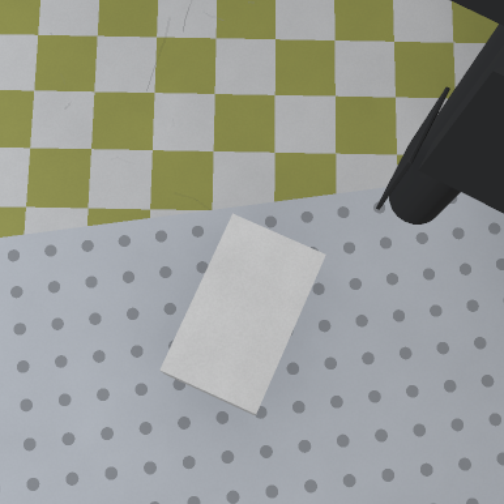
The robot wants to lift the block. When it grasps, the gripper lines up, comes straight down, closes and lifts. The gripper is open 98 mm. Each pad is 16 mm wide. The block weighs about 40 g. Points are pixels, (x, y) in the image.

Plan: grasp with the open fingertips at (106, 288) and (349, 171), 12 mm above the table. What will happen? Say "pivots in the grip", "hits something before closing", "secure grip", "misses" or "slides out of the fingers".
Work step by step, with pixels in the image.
Way in: clear.
The fingers overlap it by 8 mm from their tips.
They meet a corner or a slope.
That's too steep for friction to hold.
Answer: slides out of the fingers
